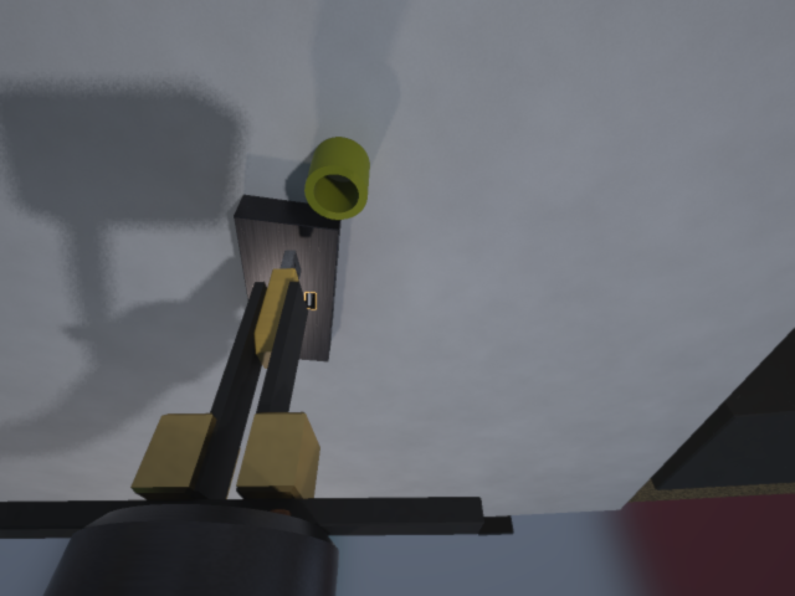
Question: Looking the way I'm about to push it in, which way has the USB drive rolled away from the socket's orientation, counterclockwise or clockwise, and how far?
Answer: Counterclockwise, 11°.
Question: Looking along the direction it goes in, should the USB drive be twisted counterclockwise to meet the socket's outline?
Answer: No.
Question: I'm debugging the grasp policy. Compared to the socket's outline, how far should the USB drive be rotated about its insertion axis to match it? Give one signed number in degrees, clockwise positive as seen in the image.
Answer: 11°
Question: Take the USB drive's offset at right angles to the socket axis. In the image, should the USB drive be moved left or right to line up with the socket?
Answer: Right
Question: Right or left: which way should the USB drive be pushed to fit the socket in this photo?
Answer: It should be pushed to the right.
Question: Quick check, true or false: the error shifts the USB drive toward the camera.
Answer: True
